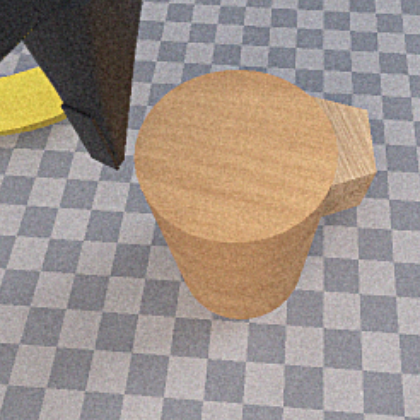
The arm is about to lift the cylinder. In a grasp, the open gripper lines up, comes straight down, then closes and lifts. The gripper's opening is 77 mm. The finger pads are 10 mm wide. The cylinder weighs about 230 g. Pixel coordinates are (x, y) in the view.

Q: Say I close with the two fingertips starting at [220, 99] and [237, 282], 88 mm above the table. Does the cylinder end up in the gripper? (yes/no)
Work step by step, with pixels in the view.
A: Way in: clear.
The fingers overlap it by 23 mm from their tips.
Width at the pads: 65 mm
Once gripped, the pads press on it head-on.
Weight: about 230 g
Center of mass: [239, 217], 4 mm horizontally from the middle of where it's gripped
The pads can hold that.
Answer: yes
